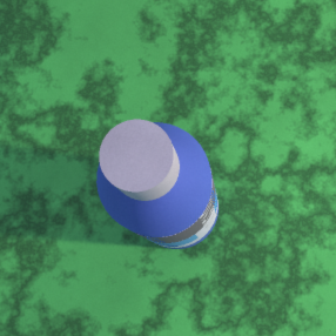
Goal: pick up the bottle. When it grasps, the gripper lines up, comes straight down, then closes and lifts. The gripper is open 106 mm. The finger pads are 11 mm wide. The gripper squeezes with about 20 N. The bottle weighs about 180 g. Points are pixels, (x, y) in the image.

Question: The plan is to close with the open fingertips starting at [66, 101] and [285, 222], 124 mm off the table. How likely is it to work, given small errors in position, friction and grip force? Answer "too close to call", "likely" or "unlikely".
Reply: too close to call
